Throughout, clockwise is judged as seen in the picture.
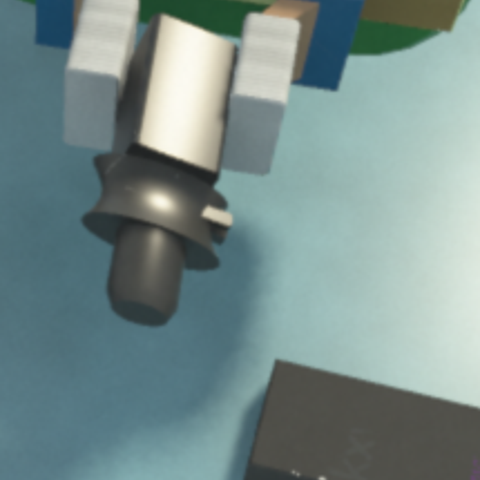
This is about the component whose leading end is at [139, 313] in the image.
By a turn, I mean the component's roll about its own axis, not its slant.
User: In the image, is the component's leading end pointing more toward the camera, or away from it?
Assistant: Toward
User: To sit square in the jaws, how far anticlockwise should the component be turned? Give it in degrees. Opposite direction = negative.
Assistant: 18
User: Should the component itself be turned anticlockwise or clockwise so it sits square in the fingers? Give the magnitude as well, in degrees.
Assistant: Anticlockwise, 18°
